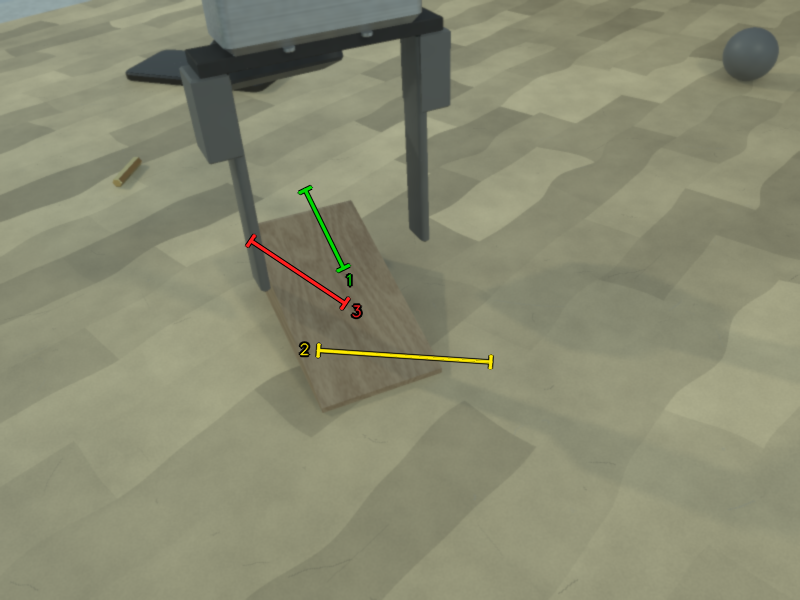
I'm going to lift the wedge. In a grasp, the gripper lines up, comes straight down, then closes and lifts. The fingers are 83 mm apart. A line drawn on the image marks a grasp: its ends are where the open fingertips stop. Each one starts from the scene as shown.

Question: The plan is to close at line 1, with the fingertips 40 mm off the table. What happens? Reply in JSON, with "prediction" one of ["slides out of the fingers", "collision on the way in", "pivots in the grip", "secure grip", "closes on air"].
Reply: {"prediction": "closes on air"}

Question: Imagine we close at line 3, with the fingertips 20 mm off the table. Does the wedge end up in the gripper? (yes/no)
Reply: no
